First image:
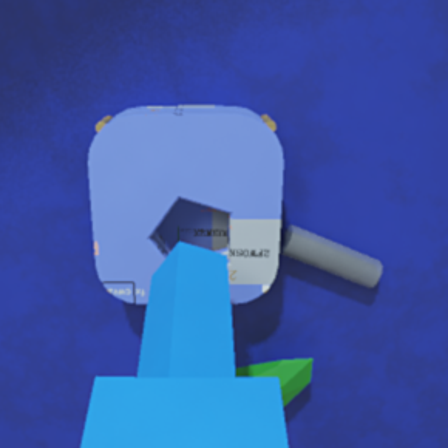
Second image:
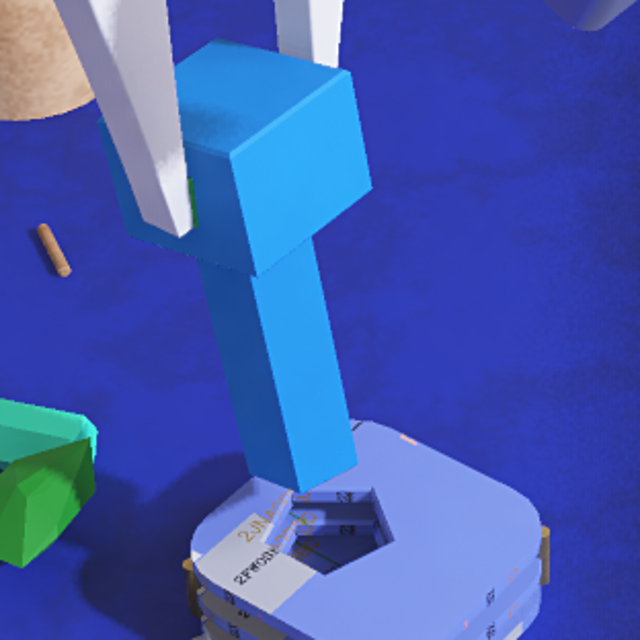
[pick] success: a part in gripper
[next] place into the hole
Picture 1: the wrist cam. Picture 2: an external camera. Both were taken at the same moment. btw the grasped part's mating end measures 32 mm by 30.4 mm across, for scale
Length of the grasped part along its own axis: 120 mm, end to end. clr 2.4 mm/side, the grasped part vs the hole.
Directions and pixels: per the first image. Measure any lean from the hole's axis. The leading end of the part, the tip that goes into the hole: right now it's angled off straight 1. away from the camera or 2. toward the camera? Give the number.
2

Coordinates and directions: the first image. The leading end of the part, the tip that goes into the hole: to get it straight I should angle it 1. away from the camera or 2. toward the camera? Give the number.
1

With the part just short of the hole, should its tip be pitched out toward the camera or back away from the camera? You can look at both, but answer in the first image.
Back away from the camera

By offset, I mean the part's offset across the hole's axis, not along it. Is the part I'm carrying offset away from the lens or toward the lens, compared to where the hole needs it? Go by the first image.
It's offset away from the lens.

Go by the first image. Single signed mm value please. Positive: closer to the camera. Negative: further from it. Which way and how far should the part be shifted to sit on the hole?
6.8
